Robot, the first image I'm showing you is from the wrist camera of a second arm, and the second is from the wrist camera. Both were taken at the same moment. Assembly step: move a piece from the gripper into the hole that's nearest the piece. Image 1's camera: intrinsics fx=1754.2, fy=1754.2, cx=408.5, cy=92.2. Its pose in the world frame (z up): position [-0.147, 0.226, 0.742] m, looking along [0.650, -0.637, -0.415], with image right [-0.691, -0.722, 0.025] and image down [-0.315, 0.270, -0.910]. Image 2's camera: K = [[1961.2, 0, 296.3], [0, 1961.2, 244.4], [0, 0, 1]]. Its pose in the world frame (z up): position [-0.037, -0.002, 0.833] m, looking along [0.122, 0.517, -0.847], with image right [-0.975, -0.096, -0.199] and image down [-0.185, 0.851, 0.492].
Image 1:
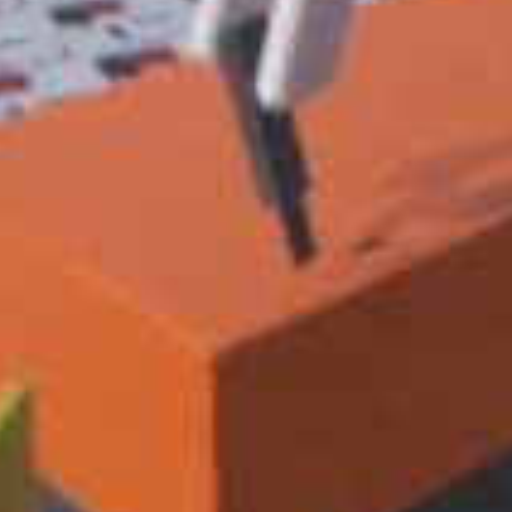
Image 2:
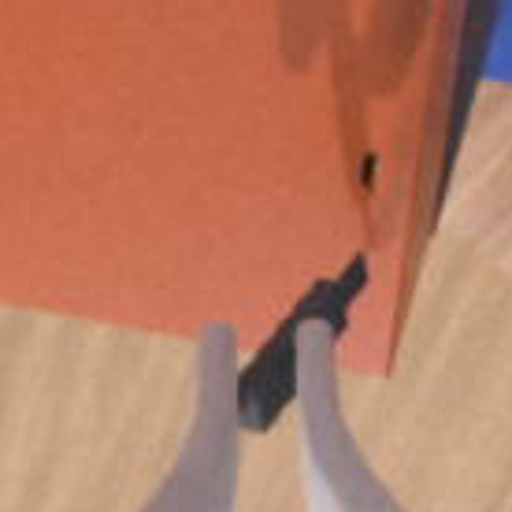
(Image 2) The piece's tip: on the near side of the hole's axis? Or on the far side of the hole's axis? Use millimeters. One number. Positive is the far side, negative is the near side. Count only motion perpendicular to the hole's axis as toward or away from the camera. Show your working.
Image 2: tip at [363, 264], hole at [368, 169]
Image 1: tip at [304, 263], hole at [370, 245]
Let g be the gap along the axis, d the offset away from image 2's camera, and s the offset to the right in image 2
s ≈ 3.0 mm
In image 2 it looks 10.4 mm out along the axis: 0.49 g + 0.87 d - 0.01 s = 10.4
In image 1 it looks -2.0 mm out along the axis: 0.87 g - 0.27 d - 0.41 s = -2.0
Solving: g = 2.4 mm, d = 10.6 mm
Answer: 10.6
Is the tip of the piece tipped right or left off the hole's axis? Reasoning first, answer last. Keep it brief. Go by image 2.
Tip at [363, 264]
20 mm back along its center line: [284, 363]
If it were straight, that would be at [330, 359]
The difference has a component of 42.1 px left
At about 9.42 px/mm, that's 42.1 / 9.42 = 4.5 mm
Its back end leans asin(4.5 / 20) = 13° that way, so its tip points right
Answer: right
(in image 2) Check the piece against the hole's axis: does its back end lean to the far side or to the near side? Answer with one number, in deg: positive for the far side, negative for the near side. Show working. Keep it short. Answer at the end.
If it were straight, the piece would be seen about 32° from end-on
It's seen about 42° from end-on
Its back end leans 42 - 32 = 10° to the far side, so its tip points to the near side
Answer: 10
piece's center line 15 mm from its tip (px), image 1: [271, 139]
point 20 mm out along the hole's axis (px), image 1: [372, 89]
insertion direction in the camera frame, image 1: [-0.03, 0.91, 0.41]
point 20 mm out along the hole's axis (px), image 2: [335, 258]
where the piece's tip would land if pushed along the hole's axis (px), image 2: [366, 254]
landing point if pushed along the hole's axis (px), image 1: [304, 281]
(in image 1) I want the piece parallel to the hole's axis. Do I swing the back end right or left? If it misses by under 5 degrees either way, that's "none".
right
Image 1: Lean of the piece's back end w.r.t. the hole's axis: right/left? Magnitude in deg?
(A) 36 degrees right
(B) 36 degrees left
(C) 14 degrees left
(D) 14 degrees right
C
